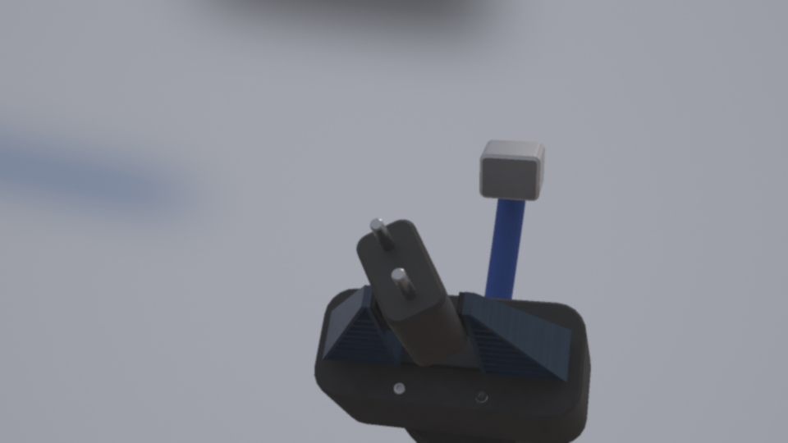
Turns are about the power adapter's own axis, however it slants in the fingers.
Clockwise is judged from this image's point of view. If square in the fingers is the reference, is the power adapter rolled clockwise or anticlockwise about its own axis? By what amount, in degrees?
31 degrees anticlockwise
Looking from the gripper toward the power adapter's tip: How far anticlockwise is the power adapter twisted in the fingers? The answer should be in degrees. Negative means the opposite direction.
-31
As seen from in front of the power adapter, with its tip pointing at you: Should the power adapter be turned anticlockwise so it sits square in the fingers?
No
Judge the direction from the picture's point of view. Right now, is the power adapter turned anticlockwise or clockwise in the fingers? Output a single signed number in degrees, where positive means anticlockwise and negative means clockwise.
+31
